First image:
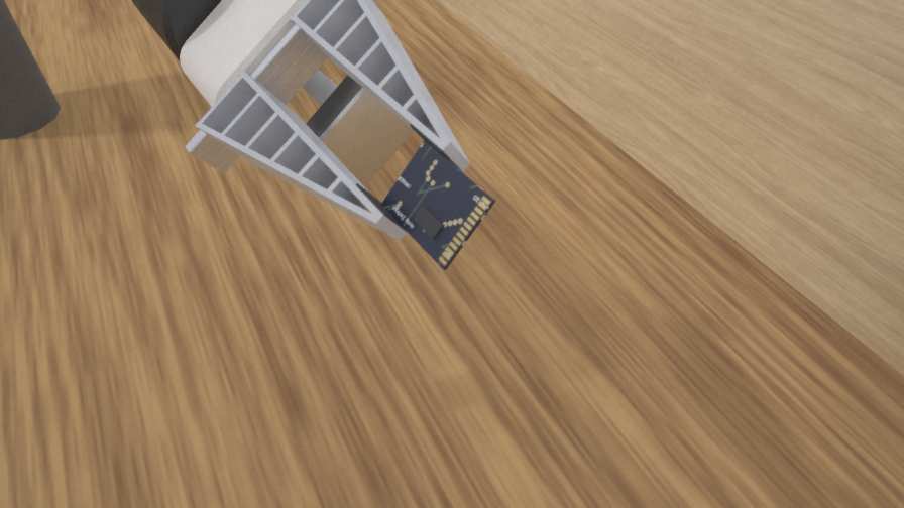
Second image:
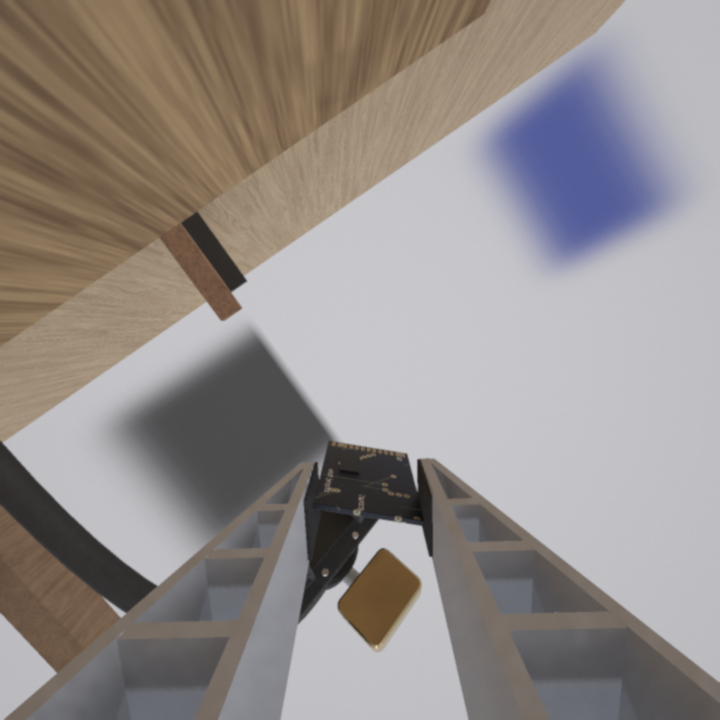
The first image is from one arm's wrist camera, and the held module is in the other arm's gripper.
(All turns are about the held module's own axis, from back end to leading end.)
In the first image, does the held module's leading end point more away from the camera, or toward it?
toward

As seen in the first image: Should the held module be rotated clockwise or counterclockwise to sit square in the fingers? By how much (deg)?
clockwise, 12°

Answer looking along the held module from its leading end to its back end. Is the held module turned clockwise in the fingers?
no

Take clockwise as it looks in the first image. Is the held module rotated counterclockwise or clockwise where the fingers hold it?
counterclockwise
